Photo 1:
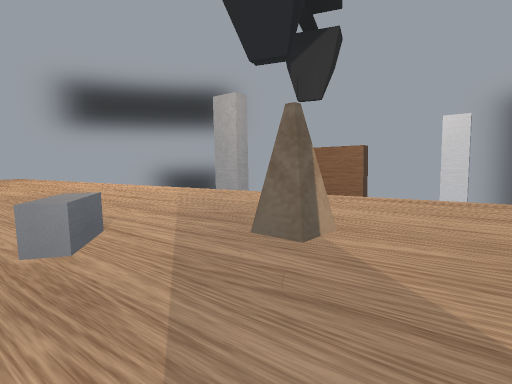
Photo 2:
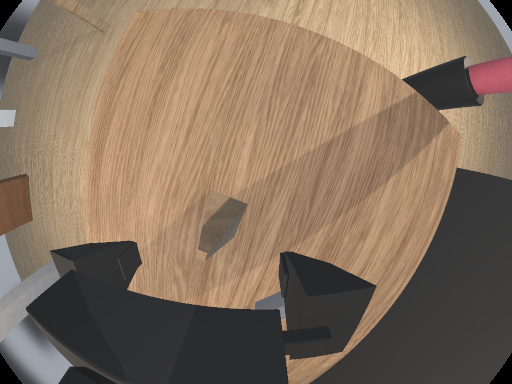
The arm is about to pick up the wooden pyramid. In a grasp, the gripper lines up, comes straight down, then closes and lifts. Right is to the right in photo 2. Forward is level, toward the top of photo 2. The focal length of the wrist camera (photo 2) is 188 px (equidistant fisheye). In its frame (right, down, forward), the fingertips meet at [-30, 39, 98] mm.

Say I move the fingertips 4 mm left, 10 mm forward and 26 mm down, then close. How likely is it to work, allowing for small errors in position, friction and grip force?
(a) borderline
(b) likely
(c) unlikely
a
